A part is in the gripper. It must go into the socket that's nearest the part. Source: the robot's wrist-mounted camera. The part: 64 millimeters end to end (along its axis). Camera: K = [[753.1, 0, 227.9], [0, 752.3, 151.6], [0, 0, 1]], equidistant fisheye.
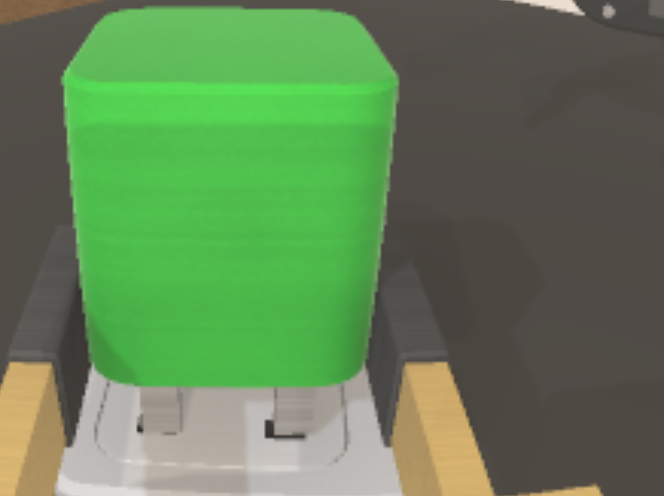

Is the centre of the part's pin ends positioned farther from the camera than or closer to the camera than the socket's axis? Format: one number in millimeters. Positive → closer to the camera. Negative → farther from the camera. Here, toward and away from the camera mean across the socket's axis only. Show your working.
Bottom at (227, 391), socket at (224, 391)
Gap along the axis ≈ 1.2 mm
Pushed straight in, it lands at (227, 396)
Its miss has a component of 4.9 px closer to the camera
Scale that way ≈ 3.64 px/mm
Offset = 4.9 / 3.64 = 1.3 mm
=> +1.3

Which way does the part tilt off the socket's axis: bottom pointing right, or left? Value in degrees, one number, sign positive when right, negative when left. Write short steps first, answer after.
Bottom at (227, 391)
50 mm back along its center line: (229, 134)
If it were straight, that would be at (227, 134)
The difference has a component of 2.6 px right
At about 6.82 px/mm, that's 2.6 / 6.82 = 0.4 mm
Its top leans asin(0.4 / 50) = 0° that way
=> 0

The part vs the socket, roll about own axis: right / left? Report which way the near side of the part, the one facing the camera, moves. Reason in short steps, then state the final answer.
Across its bottom, its midline runs from (148, 390) to (305, 391)
Matched to the socket, that would run from (149, 387) to (306, 394)
So it's rolled about 3° right
=> right
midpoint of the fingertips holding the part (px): (228, 270)
